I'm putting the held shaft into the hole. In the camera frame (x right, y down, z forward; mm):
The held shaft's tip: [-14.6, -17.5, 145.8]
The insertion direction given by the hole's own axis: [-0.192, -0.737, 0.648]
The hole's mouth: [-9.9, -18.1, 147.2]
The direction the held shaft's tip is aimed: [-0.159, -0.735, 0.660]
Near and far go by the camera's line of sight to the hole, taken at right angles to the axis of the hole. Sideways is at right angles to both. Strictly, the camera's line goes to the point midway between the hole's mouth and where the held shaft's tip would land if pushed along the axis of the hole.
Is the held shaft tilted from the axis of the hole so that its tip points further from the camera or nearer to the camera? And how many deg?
1° further
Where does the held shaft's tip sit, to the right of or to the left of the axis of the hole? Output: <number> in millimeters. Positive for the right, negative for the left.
-4.7
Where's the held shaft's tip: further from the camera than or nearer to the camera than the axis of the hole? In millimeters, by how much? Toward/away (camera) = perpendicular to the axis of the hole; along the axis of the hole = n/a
1.1 mm nearer
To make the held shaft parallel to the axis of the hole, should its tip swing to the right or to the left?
left
